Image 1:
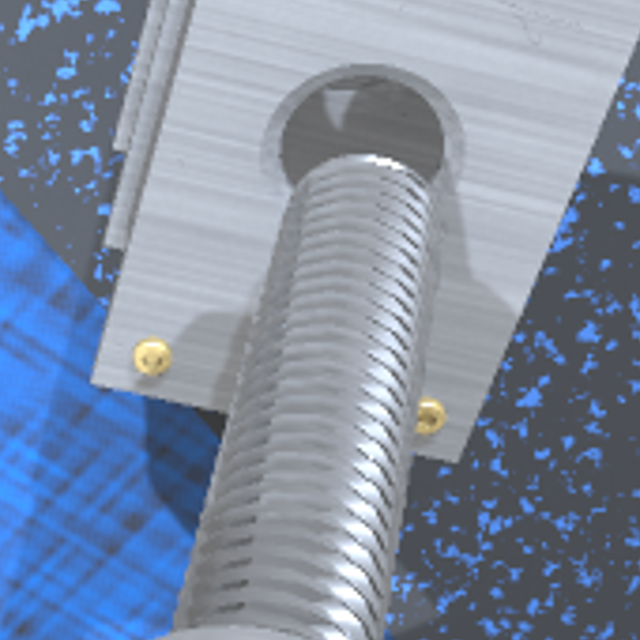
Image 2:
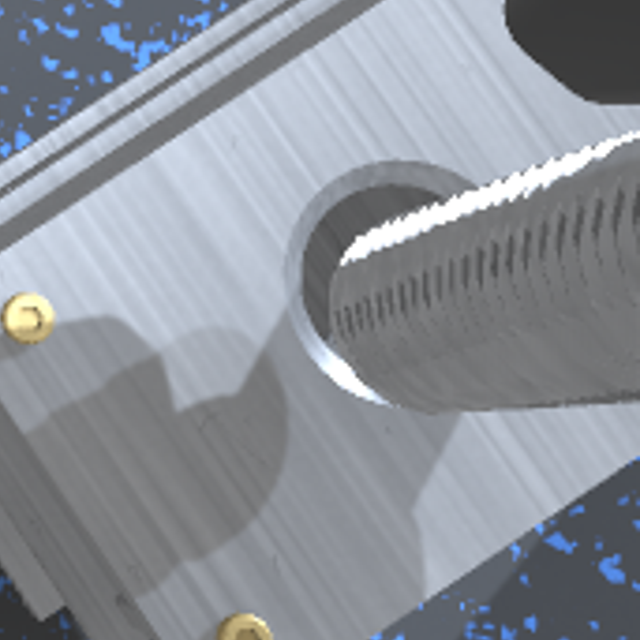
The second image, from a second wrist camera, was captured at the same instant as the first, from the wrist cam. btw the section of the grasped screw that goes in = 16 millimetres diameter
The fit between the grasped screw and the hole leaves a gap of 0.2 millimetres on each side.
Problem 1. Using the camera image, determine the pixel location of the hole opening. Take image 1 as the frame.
(362, 157)
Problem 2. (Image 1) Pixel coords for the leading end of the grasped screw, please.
(364, 222)
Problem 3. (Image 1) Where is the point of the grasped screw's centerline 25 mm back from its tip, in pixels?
(333, 368)
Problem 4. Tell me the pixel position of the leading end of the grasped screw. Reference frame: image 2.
(428, 312)
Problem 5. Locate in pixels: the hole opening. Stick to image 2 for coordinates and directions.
(407, 283)
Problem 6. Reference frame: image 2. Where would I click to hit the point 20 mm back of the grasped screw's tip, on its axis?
(526, 293)
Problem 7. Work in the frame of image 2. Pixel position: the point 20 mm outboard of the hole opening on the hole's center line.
(532, 288)
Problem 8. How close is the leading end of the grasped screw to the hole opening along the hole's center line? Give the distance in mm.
7.6 mm
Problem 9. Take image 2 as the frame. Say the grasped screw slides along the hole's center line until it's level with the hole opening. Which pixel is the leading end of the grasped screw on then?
(385, 309)
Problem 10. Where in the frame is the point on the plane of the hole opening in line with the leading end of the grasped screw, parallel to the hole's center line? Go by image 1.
(361, 183)
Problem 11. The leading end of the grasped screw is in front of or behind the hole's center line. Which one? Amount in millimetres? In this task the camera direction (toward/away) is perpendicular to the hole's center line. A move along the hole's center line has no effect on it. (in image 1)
2.9 mm behind
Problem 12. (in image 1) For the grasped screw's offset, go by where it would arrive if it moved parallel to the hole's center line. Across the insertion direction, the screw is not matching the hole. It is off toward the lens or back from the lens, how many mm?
Back from the lens, 2.9 mm.
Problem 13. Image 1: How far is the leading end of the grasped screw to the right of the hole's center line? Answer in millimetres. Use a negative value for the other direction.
-0.3
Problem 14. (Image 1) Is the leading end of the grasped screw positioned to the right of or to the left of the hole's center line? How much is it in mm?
0.3 mm left
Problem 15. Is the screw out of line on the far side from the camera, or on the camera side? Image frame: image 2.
On the camera side, 1.8 mm.
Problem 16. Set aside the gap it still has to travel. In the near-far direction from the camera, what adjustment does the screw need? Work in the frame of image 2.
Move it farther from the camera.
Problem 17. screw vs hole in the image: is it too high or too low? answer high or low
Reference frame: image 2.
low
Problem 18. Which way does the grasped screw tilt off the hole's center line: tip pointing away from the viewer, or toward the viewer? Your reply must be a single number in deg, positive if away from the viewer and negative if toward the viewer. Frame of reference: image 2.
7
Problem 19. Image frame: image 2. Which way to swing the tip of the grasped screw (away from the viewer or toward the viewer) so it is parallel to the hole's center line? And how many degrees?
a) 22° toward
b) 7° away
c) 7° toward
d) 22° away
c
